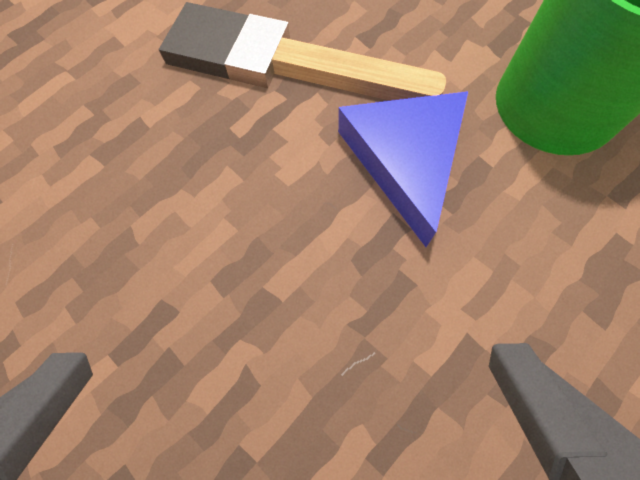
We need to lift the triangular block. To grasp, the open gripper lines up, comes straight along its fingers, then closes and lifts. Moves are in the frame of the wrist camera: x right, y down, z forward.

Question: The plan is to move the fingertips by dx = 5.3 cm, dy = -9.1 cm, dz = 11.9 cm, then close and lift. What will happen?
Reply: It slips out as the fingers close.

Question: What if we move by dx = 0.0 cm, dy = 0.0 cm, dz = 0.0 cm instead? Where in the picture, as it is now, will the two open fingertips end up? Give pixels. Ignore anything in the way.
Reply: (90, 363) and (489, 355)

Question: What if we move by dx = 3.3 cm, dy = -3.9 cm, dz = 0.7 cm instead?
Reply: (238, 199) and (611, 189)

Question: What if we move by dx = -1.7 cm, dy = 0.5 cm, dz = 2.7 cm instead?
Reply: (85, 352) and (391, 345)

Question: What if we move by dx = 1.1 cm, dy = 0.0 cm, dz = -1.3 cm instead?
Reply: (106, 384) and (573, 375)

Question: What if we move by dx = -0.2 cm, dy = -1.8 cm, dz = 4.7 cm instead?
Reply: (162, 269) and (427, 263)

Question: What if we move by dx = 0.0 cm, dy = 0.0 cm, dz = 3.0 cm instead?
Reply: (145, 333) and (446, 327)

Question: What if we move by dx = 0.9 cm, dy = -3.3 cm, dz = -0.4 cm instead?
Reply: (120, 222) and (539, 210)
